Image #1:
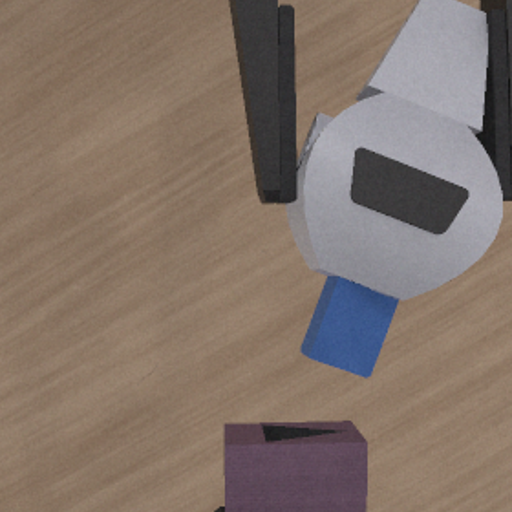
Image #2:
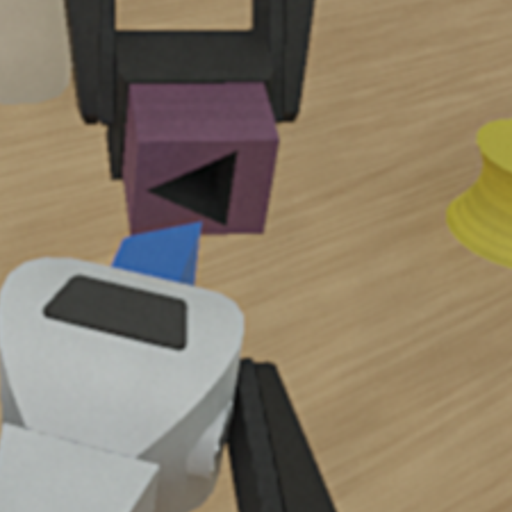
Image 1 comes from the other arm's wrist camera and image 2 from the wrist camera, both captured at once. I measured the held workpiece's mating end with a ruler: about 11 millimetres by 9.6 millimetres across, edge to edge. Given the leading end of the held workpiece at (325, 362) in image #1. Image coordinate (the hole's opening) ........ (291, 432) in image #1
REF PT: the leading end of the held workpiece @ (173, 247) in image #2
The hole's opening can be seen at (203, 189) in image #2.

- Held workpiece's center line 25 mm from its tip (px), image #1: (390, 188)
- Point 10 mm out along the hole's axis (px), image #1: (291, 357)
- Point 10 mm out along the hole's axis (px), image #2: (213, 242)
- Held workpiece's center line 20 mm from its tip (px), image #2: (125, 366)
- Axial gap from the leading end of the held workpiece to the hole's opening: 9.0 mm
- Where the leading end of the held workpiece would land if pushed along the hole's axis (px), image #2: (166, 199)
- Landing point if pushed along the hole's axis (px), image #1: (325, 429)
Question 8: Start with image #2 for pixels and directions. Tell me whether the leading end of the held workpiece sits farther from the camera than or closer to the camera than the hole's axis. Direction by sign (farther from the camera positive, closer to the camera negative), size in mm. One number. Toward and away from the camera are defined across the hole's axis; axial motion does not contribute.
0.5
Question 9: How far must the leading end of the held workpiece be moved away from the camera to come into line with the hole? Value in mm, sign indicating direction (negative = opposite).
-0.5
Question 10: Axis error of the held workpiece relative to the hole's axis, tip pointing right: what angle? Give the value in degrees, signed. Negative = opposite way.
21.3
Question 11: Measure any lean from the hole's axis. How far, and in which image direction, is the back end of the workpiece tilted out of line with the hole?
21.3° to the left
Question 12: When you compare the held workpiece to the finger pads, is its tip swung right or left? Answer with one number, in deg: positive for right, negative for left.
21.5
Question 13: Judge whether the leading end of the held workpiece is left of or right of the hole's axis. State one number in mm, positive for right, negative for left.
-4.9
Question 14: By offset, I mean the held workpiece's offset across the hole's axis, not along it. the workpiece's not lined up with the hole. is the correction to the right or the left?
to the right
